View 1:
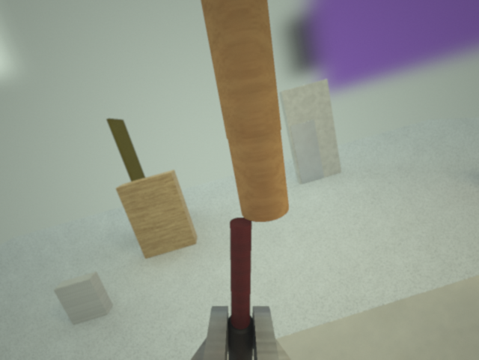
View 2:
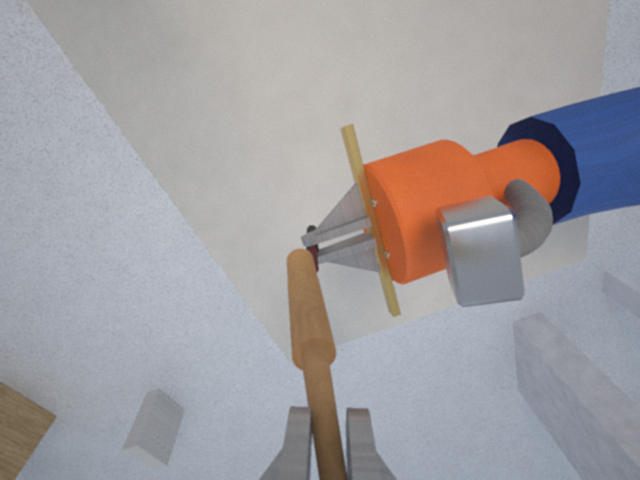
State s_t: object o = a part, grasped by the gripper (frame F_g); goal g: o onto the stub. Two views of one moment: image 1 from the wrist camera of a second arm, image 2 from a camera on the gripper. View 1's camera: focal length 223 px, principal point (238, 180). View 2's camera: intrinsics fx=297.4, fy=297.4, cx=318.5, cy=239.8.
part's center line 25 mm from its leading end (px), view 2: (304, 287)
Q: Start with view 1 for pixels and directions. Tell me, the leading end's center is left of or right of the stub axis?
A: right
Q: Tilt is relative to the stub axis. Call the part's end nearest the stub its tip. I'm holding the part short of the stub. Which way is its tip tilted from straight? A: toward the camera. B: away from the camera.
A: B
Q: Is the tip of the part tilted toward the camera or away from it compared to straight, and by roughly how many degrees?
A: Away from the camera, 4°
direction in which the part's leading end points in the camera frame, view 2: [-0.13, -0.41, 0.90]
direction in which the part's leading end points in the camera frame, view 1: [0.17, 0.93, 0.32]
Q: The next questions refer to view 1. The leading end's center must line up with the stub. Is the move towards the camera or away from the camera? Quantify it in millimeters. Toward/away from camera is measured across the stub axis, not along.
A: 5.4 mm towards
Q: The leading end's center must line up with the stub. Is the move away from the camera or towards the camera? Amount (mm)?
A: 5.4 mm towards
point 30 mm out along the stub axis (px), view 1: (241, 102)
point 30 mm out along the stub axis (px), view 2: (314, 295)
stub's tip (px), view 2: (313, 269)
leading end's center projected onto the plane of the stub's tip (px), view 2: (299, 259)
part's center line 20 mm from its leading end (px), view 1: (254, 141)
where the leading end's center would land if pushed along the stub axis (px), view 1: (264, 214)
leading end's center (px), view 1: (265, 210)
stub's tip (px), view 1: (240, 222)
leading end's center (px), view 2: (299, 260)
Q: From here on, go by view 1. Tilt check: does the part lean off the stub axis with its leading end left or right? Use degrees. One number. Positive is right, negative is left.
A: 10
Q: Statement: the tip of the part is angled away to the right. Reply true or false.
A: true
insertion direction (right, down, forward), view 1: [0.00, 0.96, 0.27]
